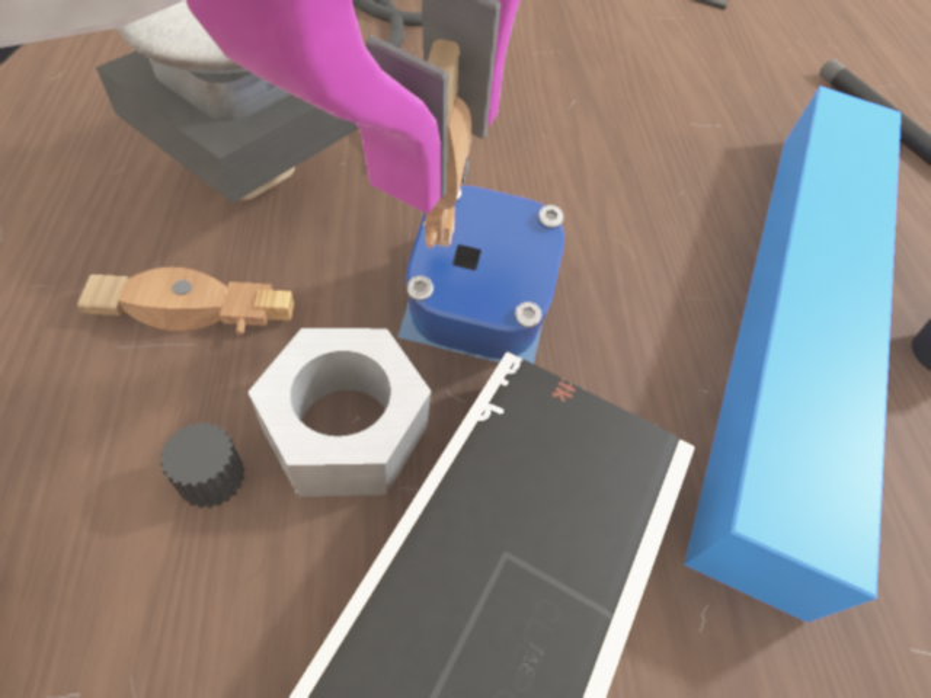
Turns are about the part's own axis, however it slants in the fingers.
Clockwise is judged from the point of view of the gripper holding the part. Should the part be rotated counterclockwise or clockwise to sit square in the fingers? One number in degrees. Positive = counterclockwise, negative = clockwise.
-17
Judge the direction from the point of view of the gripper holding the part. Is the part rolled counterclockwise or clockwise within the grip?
counterclockwise
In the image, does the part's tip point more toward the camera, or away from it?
away
